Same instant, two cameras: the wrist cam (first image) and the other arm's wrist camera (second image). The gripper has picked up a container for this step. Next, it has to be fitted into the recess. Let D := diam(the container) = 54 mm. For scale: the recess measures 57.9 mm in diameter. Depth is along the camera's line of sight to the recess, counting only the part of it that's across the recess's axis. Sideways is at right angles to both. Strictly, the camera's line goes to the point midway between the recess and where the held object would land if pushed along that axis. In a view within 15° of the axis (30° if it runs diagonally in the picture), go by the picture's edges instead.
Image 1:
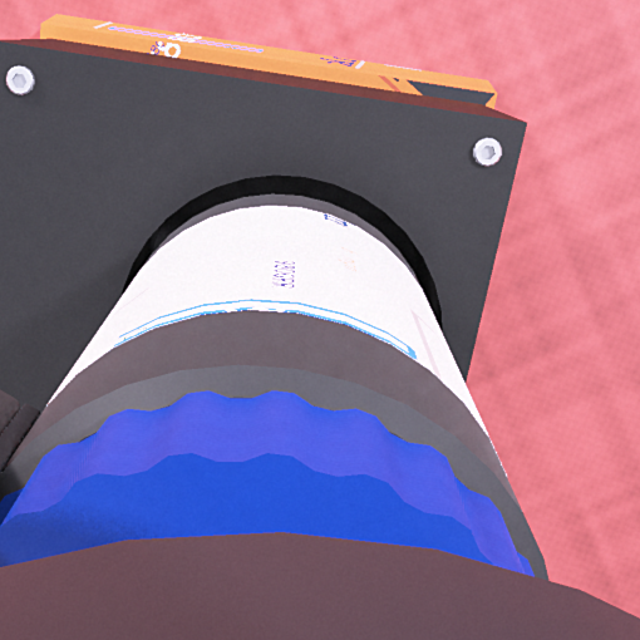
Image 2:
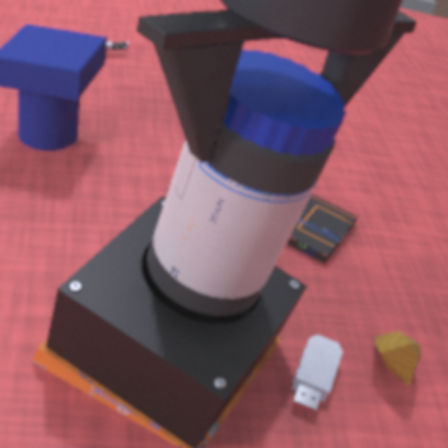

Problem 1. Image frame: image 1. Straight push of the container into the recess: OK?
Yes. It's lined up and straight, so push it straight in.
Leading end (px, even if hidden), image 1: [276, 346]
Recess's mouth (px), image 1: [278, 340]
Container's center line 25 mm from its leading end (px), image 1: [272, 397]
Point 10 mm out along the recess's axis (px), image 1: [277, 357]
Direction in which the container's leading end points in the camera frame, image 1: [0.05, -0.35, 0.94]
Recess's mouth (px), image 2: [201, 275]
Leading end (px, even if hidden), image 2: [204, 272]
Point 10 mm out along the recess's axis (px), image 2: [208, 260]
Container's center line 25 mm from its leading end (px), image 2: [220, 234]
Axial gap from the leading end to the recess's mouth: 2 mm
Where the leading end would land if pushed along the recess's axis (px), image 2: [202, 276]
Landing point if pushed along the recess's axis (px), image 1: [276, 342]
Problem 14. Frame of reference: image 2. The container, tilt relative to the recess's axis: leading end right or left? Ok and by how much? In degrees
0°
